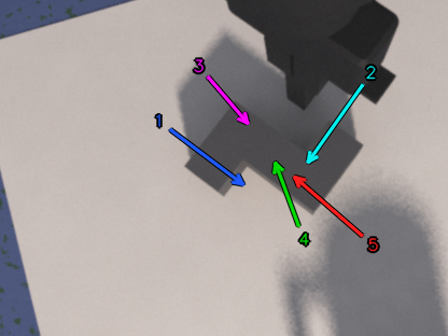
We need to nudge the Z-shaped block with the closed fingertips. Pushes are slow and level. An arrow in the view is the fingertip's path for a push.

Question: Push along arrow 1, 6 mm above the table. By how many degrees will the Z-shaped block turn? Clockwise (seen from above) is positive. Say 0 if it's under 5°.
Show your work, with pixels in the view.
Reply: The push goes from (170, 130) to (242, 183).
In the view, it goes mostly right.
The center of mass is at (275, 159).
The push's line passes below the center of mass.
Pushing right, below the center of mass, turns it counterclockwise.
Answer: -18
